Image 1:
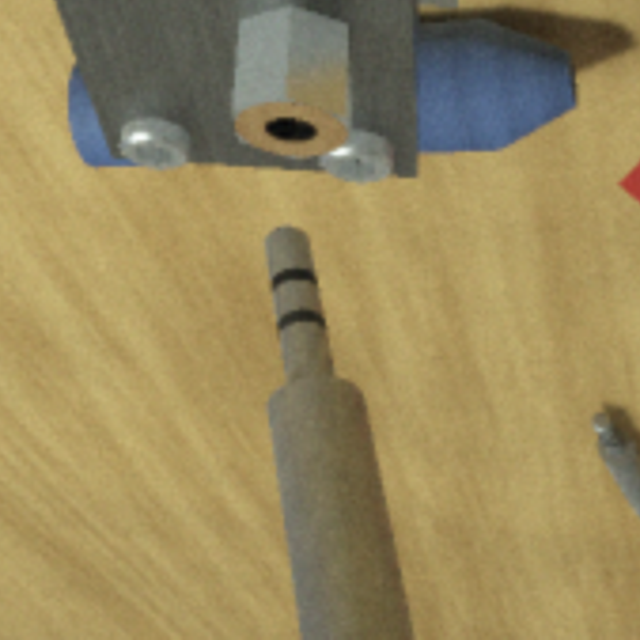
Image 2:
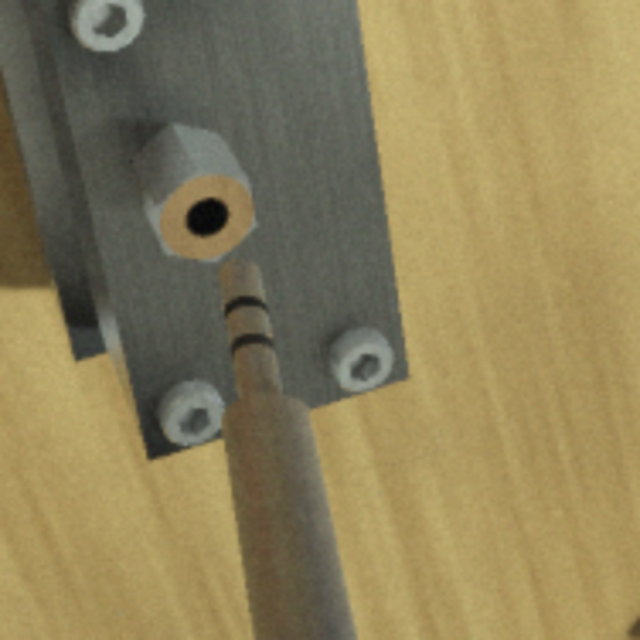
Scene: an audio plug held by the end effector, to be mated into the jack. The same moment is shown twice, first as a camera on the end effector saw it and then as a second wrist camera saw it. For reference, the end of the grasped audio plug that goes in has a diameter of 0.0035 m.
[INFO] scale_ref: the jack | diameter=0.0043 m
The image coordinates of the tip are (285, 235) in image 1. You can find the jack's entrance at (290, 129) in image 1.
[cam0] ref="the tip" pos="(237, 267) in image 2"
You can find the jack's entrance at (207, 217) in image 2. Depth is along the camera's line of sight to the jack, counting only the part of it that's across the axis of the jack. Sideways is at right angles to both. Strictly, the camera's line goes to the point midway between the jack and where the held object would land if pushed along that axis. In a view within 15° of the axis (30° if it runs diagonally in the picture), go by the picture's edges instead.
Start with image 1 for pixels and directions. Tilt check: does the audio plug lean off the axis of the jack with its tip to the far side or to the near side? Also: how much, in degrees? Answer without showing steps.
Far side, 15°
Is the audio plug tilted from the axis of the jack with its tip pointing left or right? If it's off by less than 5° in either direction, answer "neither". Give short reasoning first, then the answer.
Tip at (285, 235)
20 mm back along its center line: (331, 489)
If it were straight, that would be at (269, 517)
The difference has a component of 59.4 px right
At about 15.27 px/mm, that's 59.4 / 15.27 = 3.9 mm
Its back end leans asin(3.9 / 20) = 11° that way, so its tip points left
Answer: Left
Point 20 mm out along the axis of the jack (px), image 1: (276, 383)
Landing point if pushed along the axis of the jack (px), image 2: (205, 209)
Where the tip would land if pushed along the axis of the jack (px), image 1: (291, 134)
